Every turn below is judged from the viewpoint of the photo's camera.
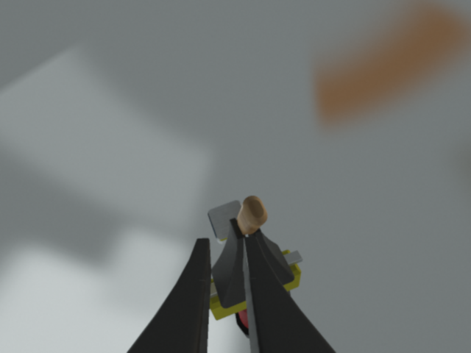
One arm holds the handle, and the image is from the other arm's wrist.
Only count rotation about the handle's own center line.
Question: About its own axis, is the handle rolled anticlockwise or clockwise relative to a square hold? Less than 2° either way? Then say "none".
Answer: Anticlockwise
